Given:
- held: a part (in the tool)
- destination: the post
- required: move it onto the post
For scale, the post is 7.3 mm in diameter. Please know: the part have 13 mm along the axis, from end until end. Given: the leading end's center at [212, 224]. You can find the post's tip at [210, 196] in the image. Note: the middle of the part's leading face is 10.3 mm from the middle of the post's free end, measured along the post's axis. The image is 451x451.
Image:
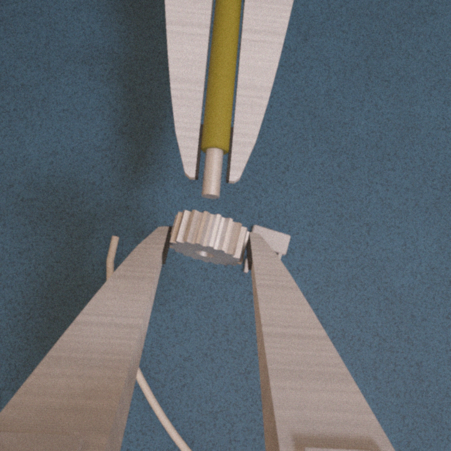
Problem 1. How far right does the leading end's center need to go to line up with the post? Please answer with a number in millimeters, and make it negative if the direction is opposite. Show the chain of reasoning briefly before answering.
Leading end at [212, 224], post at [210, 196]
Gap along the axis ≈ 10.3 mm
Pushed straight on, it lands at [214, 200]
Its miss has a component of 4.7 px right
Scale that way ≈ 2.43 px/mm
Offset = 4.7 / 2.43 = 1.9 mm
So: -1.9
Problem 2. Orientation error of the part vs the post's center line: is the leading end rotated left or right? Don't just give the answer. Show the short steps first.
Leading end at [212, 224]
10 mm back along its center line: [206, 247]
If it were straight, that would be at [210, 248]
The difference has a component of 3.8 px left
At about 2.45 px/mm, that's 3.8 / 2.45 = 1.6 mm
Its back end leans asin(1.6 / 10) = 9° that way, so its leading end points right
So: right
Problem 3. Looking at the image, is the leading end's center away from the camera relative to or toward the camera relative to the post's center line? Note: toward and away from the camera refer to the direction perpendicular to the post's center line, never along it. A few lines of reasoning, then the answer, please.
Leading end at [212, 224], post at [210, 196]
Gap along the axis ≈ 10.3 mm
Pushed straight on, it lands at [214, 200]
Its miss has a component of 3.7 px away from the camera
Scale that way ≈ 0.6 px/mm
Offset = 3.7 / 0.6 = 6.2 mm
So: away
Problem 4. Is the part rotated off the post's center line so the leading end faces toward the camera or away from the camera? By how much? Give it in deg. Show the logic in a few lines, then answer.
If it were straight, the part would be seen about 79° from end-on
It's seen about 74° from end-on
Its back end leans 79 - 74 = 5° toward the camera, so its leading end points away from the camera
So: away, 5 deg
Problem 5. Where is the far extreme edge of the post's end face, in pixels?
[210, 198]
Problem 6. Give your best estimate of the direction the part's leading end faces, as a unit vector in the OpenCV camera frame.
[0.23, -0.93, 0.29]
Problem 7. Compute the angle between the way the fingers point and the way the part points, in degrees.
47 deg
